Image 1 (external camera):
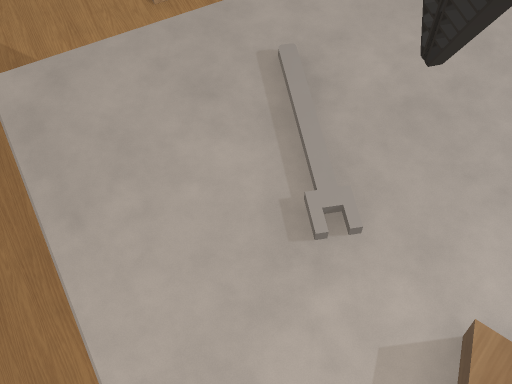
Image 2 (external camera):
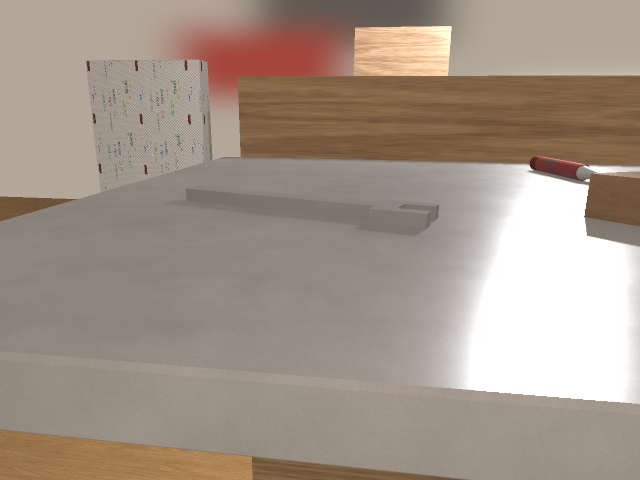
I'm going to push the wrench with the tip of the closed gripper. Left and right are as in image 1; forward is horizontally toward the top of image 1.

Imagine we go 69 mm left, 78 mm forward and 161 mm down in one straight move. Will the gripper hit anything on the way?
No
